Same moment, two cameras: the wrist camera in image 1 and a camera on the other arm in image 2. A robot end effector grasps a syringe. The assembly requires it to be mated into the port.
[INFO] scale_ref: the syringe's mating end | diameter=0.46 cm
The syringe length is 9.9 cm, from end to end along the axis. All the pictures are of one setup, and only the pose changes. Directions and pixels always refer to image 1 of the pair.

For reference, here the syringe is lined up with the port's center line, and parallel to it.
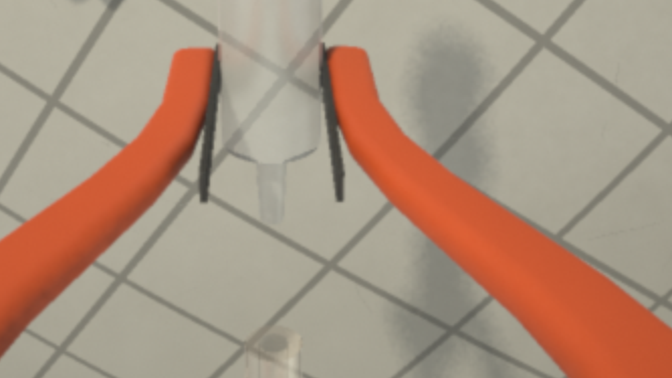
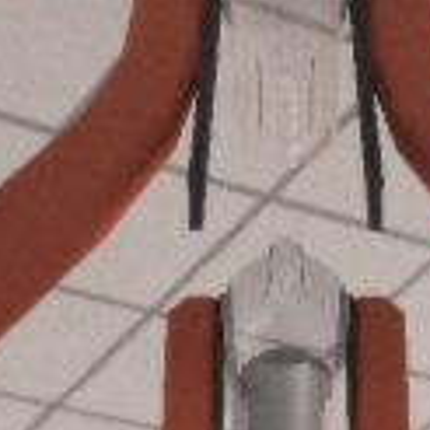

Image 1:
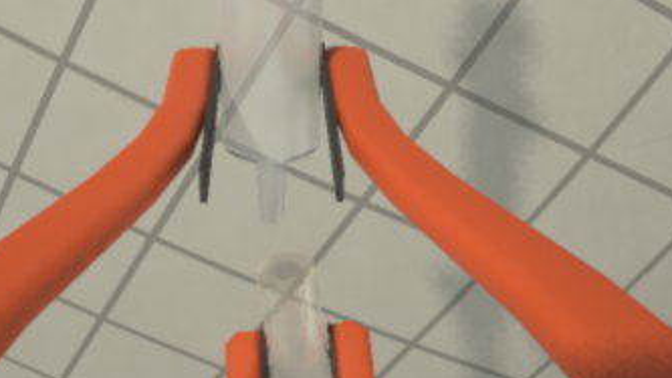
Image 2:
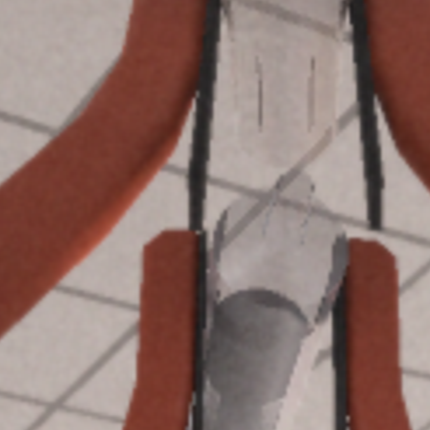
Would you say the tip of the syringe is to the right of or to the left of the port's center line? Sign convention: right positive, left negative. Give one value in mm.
-1.0

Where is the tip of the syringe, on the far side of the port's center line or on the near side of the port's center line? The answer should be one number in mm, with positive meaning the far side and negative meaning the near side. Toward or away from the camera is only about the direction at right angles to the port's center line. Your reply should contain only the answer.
-0.4

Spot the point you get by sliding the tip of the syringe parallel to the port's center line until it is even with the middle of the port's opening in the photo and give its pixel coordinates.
(279, 272)

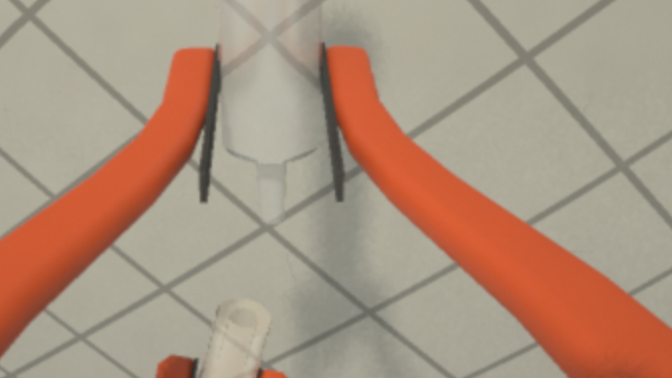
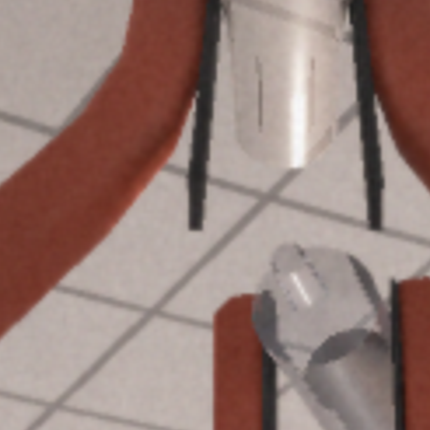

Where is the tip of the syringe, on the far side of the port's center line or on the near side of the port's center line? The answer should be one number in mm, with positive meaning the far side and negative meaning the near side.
-1.9

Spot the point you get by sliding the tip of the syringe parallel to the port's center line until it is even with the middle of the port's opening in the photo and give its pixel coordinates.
(242, 325)

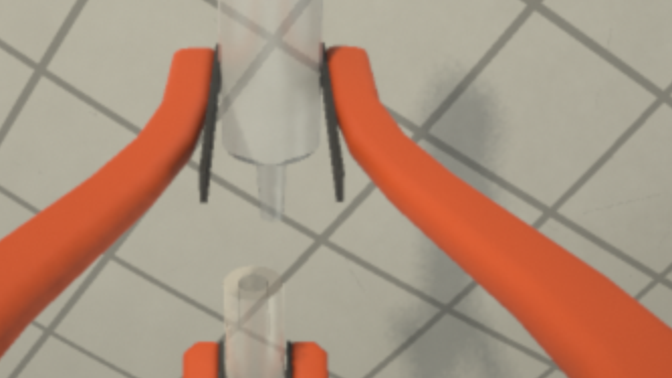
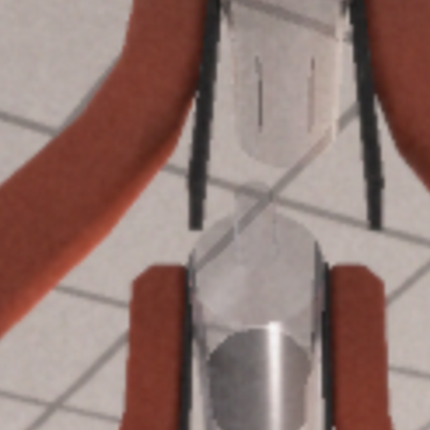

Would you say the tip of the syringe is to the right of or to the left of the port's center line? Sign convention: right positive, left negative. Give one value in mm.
3.1

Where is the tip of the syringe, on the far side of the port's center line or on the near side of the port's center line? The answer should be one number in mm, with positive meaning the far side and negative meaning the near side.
-0.1

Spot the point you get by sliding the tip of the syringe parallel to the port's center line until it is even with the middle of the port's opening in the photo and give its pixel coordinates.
(272, 283)

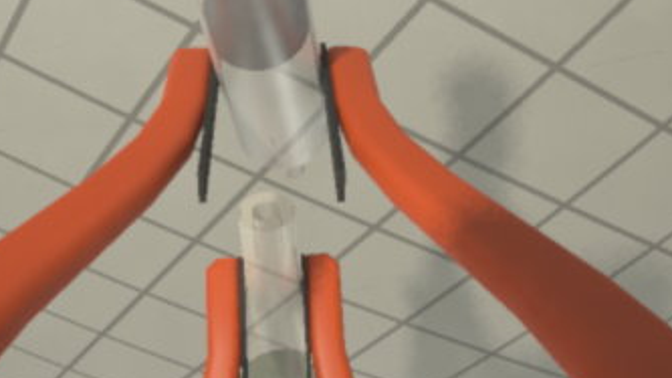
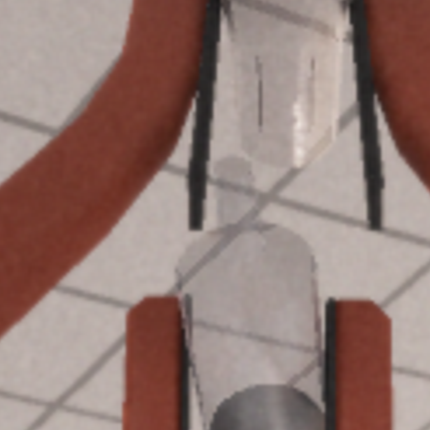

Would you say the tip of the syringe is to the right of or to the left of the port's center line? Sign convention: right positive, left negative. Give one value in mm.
5.2

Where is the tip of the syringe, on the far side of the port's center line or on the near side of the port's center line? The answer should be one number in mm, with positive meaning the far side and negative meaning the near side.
0.4

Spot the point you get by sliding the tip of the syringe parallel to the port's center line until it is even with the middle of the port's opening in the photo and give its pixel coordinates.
(296, 207)
